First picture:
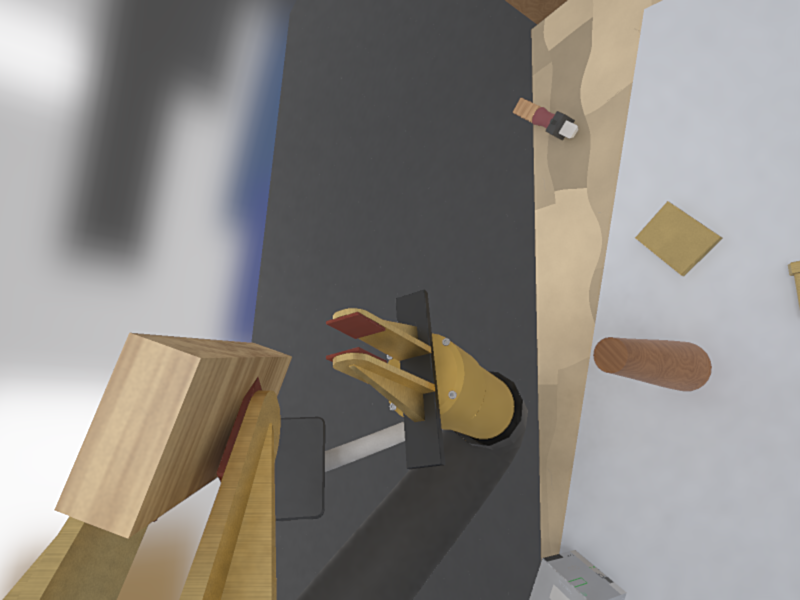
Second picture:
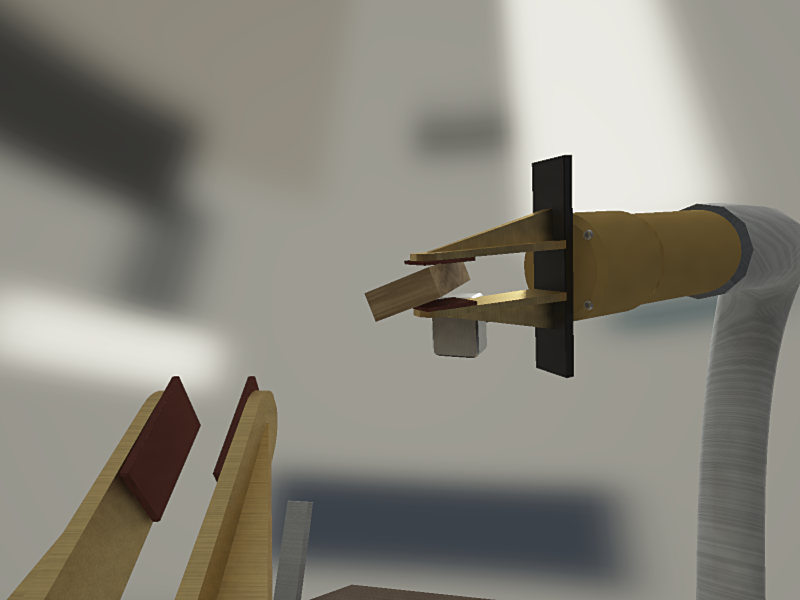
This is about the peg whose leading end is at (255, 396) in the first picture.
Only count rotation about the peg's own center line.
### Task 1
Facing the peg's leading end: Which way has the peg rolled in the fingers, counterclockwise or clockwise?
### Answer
Counterclockwise
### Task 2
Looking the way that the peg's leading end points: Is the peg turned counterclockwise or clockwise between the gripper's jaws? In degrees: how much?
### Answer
19° clockwise
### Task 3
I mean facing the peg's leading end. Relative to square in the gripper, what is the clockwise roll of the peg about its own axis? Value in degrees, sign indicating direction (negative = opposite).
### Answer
-19
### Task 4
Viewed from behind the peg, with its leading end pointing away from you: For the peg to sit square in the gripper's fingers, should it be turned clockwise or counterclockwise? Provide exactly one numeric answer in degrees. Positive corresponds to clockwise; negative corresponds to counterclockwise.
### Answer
-19
